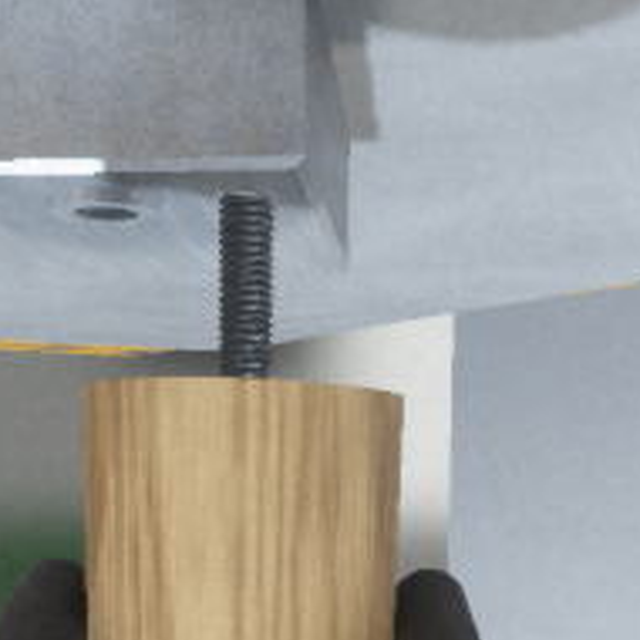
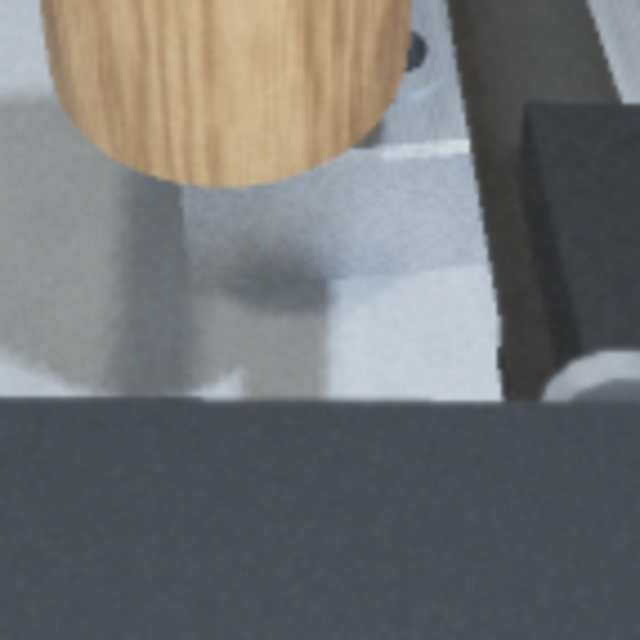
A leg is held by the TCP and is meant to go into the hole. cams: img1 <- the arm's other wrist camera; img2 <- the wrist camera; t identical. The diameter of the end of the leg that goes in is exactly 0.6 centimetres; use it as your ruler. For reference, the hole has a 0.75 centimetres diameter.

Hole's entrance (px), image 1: (106, 213)
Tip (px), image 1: (247, 197)
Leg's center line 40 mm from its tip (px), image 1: (243, 585)
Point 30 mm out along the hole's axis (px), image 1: (116, 472)
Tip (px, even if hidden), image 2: (233, 162)
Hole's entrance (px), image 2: (394, 49)
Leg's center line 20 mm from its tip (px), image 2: (229, 34)
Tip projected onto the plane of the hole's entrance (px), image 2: (233, 172)
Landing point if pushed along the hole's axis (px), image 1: (247, 179)
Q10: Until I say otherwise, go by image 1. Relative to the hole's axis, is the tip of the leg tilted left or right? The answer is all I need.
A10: Right
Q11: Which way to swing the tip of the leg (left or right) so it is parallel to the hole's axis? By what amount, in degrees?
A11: Left, 2°
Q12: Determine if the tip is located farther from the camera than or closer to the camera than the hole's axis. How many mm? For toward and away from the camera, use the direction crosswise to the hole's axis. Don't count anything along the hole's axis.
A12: Closer, 19.0 mm
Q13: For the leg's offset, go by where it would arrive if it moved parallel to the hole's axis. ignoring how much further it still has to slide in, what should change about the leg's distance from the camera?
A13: make it farther
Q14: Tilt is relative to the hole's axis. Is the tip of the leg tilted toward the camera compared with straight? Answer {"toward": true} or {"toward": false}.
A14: {"toward": false}
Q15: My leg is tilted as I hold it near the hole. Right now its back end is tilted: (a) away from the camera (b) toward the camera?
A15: b
